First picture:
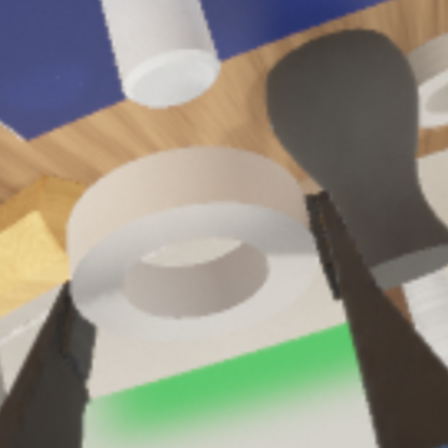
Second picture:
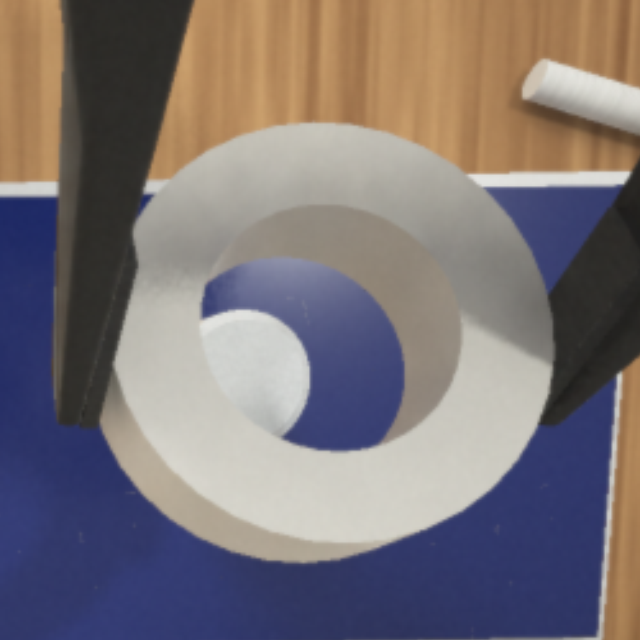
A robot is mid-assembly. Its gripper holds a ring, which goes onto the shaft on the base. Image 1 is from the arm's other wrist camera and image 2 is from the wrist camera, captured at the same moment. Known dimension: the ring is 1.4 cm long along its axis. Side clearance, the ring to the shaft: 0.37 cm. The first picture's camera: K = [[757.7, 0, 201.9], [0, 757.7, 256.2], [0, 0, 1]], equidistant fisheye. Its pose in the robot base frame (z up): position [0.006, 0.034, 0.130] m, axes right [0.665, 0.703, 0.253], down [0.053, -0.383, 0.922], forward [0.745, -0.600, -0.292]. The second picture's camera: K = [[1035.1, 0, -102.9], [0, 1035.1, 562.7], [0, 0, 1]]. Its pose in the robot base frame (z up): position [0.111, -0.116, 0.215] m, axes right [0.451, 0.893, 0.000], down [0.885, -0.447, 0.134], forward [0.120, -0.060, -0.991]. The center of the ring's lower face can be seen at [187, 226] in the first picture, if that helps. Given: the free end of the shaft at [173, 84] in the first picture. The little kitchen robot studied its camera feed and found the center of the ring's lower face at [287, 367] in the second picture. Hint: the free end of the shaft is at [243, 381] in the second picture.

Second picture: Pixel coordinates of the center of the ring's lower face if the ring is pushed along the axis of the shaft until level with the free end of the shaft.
[208, 378]
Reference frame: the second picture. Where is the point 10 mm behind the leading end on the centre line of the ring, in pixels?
[316, 339]
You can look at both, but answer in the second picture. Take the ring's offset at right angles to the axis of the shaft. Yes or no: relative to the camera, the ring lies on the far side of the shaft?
No
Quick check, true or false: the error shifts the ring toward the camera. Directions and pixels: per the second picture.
True
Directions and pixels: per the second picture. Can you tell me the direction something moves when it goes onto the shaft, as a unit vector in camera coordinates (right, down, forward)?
[0.00, -0.13, 0.99]
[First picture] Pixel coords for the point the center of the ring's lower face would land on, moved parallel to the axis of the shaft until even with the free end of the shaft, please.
[150, 92]
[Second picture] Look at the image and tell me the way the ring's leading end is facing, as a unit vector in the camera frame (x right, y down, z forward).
[0.01, 0.16, 0.99]
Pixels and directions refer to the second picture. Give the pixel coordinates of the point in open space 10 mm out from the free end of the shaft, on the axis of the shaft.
[264, 378]
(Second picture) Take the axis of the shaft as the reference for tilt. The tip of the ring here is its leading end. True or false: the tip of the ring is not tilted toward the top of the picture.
True
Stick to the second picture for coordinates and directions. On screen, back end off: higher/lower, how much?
Higher, 17°
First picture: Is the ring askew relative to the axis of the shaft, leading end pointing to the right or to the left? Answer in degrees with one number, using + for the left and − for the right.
-4
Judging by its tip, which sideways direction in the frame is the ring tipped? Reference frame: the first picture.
Right
